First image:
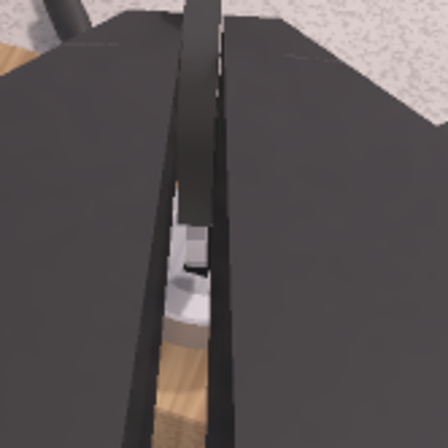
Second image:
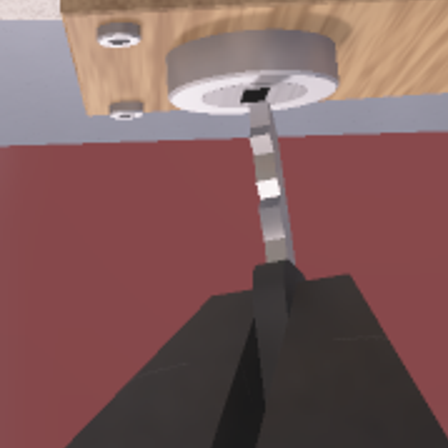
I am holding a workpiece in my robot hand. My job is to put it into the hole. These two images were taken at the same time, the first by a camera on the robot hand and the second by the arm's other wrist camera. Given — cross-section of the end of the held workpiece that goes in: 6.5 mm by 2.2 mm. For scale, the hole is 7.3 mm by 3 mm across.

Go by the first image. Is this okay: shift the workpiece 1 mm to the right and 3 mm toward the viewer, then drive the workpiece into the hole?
No. That move goes the wrong way. Swing the workpiece's rear end 4 degrees to the right and 6 degrees away from the viewer, pivoting on its leading end. Roll it 15 degrees clockwise, as seen from its rear end. Shift the workpiece 1 mm to the right and 3 mm away from the viewer. Then guide it straight in.

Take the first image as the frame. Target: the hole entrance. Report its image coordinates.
(204, 250)

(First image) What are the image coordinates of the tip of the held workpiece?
(196, 259)

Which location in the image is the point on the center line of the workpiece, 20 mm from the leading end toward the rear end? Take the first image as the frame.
(198, 153)

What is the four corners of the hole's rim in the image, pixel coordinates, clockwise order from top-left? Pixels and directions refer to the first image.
(201, 224), (225, 231), (207, 278), (181, 270)

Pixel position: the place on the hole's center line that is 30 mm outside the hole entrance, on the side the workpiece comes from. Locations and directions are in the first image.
(230, 65)

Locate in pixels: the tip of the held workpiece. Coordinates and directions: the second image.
(259, 104)

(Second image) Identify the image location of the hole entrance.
(254, 95)

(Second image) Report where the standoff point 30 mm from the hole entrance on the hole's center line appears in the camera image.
(275, 360)

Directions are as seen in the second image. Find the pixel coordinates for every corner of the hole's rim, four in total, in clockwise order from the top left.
(244, 88), (270, 87), (264, 101), (239, 103)

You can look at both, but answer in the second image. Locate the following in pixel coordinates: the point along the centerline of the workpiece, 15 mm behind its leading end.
(276, 233)

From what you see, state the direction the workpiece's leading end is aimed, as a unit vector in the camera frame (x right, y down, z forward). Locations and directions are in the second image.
[-0.17, -0.92, 0.37]

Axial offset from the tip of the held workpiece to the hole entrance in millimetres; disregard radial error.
2 mm

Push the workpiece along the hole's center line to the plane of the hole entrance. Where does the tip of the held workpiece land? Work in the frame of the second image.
(258, 89)

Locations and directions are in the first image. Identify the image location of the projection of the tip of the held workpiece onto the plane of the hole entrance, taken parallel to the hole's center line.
(195, 268)
